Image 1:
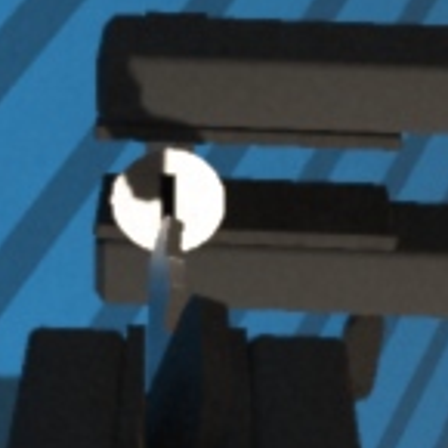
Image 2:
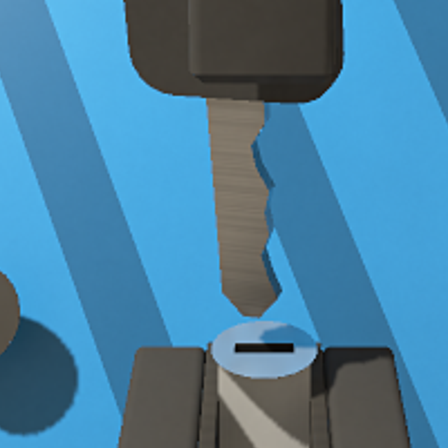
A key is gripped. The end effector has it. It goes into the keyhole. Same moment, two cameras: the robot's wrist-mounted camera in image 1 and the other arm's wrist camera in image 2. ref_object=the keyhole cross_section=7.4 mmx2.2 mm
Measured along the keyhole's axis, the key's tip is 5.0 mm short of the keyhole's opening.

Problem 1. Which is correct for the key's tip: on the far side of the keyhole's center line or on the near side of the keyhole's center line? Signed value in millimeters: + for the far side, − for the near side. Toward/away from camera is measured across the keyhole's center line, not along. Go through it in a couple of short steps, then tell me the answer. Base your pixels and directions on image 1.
Image 1: tip at (166, 230), keyhole at (168, 200)
Image 2: tip at (253, 312), keyhole at (264, 348)
Let g be the gap along the axis, d the offset away from image 1's camera, and s the offset to the right in image 1
s ≈ 0.0 mm
In image 1 it looks 3.4 mm out along the axis: 0.44 g + 0.9 d = 3.4
In image 2 it looks 4.3 mm out along the axis: 0.85 g + 0.01 d - 0.52 s = 4.3
Solving: g = 5.0 mm, d = 1.3 mm
Final answer: 1.3
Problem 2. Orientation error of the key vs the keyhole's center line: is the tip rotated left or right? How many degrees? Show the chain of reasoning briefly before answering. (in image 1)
Tip at (166, 230)
30 mm back along its center line: (168, 386)
If it were straight, that would be at (159, 369)
The difference has a component of 10.0 px right
At about 9.96 px/mm, that's 10.0 / 9.96 = 1.0 mm
Its rear end leans asin(1.0 / 30) = 2° that way, so its tip points left
Final answer: 2° left
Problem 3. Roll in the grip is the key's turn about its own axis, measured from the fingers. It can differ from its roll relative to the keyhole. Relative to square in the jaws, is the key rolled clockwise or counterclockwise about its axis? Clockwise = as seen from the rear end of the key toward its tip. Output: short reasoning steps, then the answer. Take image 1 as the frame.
Across its tip, its midline runs from (158, 227) to (175, 232)
Square in the fingers, that would run from (158, 230) to (175, 230)
So it's rolled about 19° clockwise
Final answer: clockwise
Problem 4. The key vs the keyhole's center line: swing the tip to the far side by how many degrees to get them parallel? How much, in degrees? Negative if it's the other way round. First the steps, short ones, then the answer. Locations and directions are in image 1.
If it were straight, the key would be seen about 27° from end-on
It's seen about 31° from end-on
Its rear end leans 31 - 27 = 4° to the far side, so its tip points to the near side
Final answer: 4
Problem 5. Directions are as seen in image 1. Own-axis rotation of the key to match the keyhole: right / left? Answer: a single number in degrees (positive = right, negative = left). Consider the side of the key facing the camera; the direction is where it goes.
-19
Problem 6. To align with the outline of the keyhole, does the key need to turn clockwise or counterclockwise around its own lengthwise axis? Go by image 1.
counterclockwise
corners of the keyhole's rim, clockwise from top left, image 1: (159, 172), (178, 172), (176, 229), (158, 228)
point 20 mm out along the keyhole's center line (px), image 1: (163, 283)
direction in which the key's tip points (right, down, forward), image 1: [0.01, -0.31, 0.95]
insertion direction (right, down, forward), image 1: [0.04, -0.25, 0.97]
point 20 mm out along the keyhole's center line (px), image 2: (264, 201)
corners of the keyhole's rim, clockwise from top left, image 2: (234, 344), (293, 344), (294, 353), (234, 353)
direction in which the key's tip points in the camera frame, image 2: [0.06, 0.95, 0.30]
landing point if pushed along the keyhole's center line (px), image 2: (253, 348)
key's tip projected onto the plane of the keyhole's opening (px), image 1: (167, 210)
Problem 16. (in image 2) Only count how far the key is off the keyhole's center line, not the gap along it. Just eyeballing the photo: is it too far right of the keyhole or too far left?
It's too far left.
